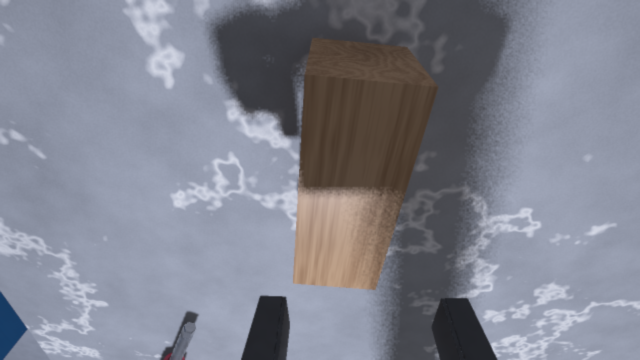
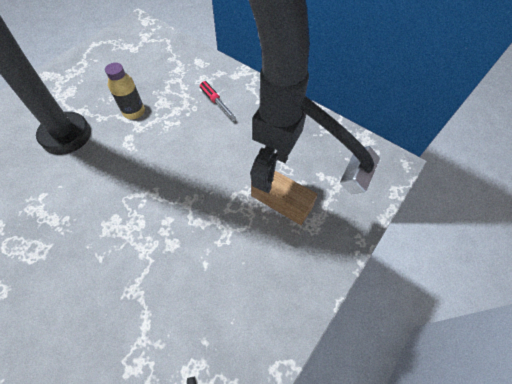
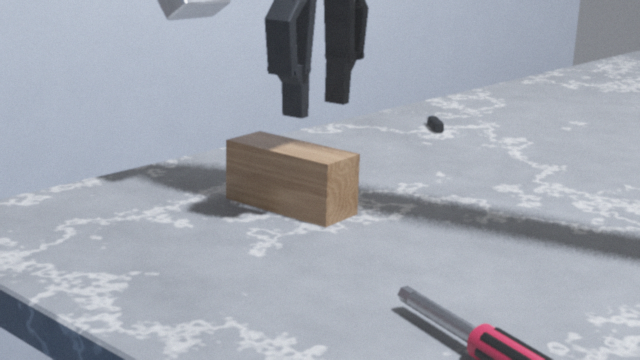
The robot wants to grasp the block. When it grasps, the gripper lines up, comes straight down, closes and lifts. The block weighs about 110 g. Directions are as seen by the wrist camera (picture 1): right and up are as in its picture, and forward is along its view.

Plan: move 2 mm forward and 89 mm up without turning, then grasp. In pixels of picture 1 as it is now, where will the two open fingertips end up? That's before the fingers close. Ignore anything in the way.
(290, 48) and (434, 46)

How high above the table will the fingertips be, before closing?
25 mm

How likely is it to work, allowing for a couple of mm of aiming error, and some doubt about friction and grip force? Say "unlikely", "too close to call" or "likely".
likely

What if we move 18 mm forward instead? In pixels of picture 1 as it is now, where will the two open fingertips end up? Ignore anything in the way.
(292, 292) and (418, 293)

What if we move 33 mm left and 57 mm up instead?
(189, 140) and (334, 139)

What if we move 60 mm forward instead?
(299, 263) and (393, 264)
